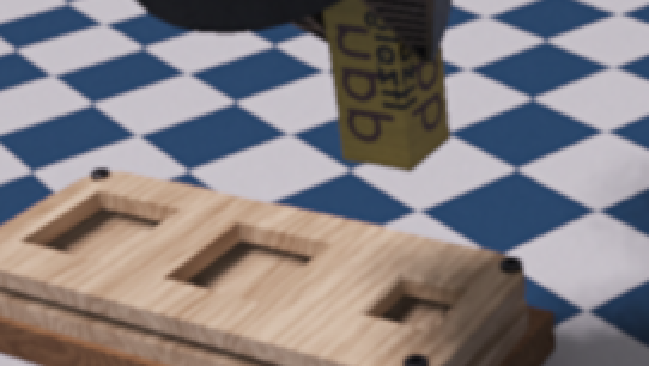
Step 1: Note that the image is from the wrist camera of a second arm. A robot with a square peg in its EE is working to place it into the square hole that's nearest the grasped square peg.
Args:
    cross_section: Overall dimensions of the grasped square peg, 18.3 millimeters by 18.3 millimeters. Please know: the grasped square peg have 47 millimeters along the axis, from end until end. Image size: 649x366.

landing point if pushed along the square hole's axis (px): (415, 302)
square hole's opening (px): (414, 300)
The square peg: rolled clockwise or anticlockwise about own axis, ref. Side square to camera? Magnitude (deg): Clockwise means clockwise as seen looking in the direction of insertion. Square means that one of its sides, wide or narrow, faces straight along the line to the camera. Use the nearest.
34° clockwise
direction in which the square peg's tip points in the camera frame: [0.06, 0.87, 0.48]
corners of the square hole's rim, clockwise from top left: (362, 312), (402, 275), (465, 289), (427, 328)
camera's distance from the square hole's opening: 33.9 cm
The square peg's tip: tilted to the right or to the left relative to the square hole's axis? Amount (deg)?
0°
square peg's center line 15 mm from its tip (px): (390, 90)
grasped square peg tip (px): (397, 149)
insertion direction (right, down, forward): [0.06, 0.87, 0.48]
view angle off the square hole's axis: 58°
